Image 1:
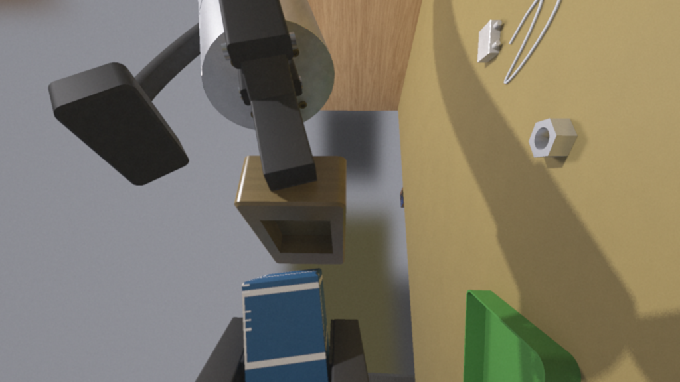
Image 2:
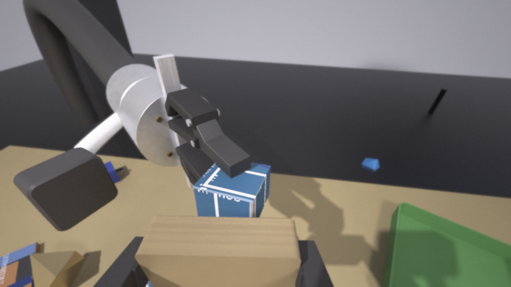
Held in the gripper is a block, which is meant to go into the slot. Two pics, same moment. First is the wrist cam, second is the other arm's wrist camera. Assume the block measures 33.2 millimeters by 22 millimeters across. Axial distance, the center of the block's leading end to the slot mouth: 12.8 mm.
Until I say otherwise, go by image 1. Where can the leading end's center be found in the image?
(288, 273)
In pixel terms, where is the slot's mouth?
(301, 239)
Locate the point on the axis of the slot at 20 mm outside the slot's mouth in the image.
(296, 295)
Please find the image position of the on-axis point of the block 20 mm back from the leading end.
(293, 335)
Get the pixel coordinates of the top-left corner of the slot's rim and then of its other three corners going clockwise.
(259, 219), (330, 220), (333, 253), (280, 253)
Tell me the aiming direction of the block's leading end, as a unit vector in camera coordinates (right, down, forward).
[-0.11, -0.97, 0.21]
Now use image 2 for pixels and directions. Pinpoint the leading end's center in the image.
(222, 210)
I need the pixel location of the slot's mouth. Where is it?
(219, 237)
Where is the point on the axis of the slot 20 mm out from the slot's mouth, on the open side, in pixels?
(225, 203)
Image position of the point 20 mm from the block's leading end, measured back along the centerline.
(237, 187)
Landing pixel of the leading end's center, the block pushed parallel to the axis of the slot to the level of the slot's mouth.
(218, 233)
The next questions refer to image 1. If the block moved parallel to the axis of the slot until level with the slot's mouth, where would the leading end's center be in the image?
(292, 238)
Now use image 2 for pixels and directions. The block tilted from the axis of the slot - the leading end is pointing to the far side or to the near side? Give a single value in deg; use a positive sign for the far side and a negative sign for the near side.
-4
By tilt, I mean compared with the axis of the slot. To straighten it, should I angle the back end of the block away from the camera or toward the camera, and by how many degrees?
Toward the camera, 4 degrees
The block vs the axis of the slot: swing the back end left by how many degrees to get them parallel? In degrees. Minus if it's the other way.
19
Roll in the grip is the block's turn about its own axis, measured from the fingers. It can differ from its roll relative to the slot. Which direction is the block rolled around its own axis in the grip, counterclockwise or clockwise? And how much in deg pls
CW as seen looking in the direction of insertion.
1° clockwise
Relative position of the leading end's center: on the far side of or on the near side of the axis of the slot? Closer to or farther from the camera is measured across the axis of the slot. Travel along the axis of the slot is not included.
Near side
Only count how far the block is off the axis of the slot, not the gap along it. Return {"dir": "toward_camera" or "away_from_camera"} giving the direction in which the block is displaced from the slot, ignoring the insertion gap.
{"dir": "toward_camera"}
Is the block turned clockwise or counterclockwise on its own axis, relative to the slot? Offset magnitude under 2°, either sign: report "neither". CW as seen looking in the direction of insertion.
neither
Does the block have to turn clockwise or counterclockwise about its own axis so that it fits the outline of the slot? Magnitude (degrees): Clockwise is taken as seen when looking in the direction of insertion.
1° counterclockwise
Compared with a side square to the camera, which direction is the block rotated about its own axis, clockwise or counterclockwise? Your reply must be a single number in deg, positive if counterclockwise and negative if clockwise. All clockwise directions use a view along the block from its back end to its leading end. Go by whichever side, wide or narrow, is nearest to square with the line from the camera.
-27
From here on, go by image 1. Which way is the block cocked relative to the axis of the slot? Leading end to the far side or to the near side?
Near side
